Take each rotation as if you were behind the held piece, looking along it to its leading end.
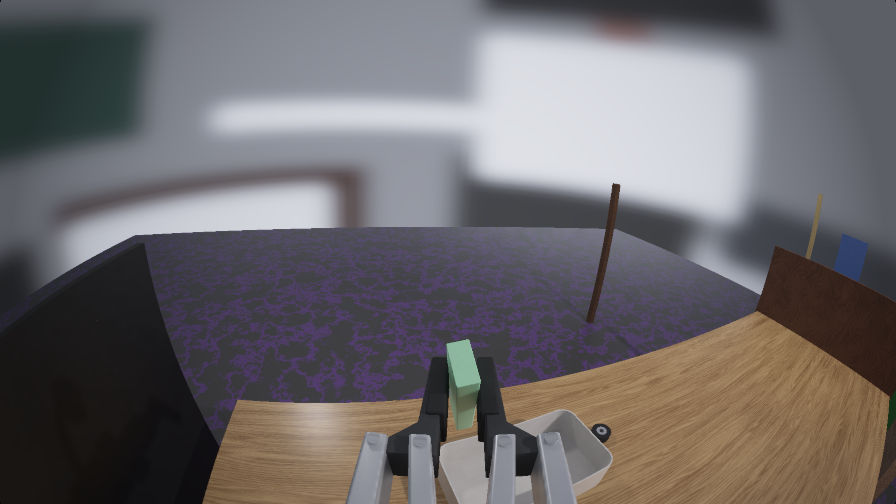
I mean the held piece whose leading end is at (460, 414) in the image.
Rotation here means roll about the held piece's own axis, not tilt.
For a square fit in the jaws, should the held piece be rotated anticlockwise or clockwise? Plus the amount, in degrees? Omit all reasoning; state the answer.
13° clockwise

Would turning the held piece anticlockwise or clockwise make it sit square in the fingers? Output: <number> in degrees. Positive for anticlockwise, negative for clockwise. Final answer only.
-13
